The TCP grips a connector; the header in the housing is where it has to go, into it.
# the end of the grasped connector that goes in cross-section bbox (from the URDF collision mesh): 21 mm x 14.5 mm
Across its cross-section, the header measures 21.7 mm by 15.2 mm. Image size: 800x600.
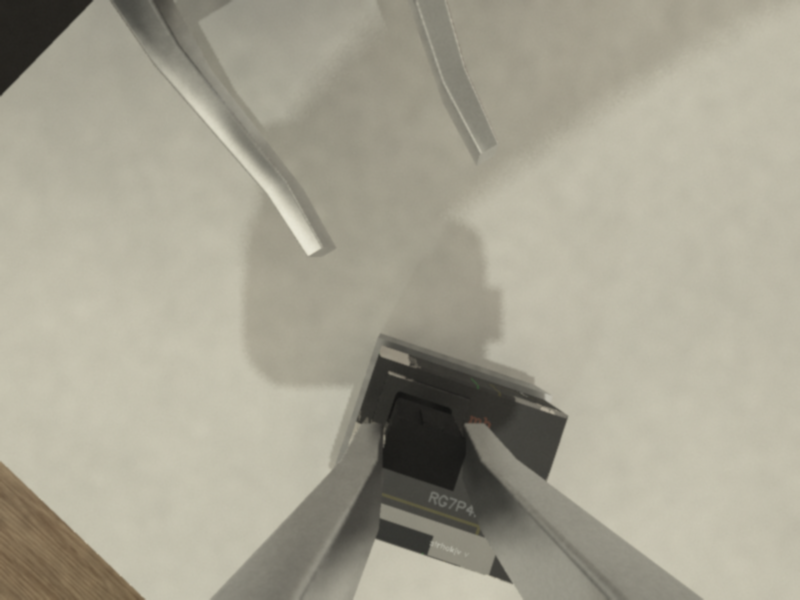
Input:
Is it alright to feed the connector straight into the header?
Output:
Yes. It's lined up and straight, so push it straight in.

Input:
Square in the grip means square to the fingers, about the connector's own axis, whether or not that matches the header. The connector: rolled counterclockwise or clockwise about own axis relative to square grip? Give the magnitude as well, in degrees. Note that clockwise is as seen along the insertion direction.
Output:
Clockwise, 19 degrees

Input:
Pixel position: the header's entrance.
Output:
[418, 419]

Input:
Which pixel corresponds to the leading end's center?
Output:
[419, 426]

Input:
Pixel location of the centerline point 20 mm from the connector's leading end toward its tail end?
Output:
[423, 447]

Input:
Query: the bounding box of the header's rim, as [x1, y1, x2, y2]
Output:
[383, 390, 453, 448]

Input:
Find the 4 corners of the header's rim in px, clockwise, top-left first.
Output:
[397, 390], [453, 409], [440, 448], [383, 429]

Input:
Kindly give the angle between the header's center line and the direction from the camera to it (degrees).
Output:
17 degrees

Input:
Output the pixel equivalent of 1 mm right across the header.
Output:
2.7

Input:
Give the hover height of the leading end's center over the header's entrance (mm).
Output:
7.9 mm

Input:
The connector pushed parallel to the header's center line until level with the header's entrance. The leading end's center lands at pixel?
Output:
[418, 419]

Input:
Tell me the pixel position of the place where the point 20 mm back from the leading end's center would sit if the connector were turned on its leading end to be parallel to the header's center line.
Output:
[423, 447]

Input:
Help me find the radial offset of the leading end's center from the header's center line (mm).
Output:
0.0 mm
